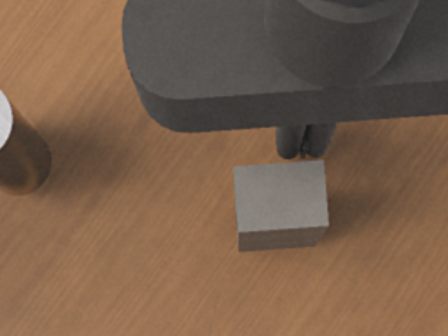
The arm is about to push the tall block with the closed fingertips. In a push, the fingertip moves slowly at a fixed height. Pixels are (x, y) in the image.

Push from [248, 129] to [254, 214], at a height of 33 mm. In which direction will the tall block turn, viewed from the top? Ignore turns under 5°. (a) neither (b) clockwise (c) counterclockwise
c
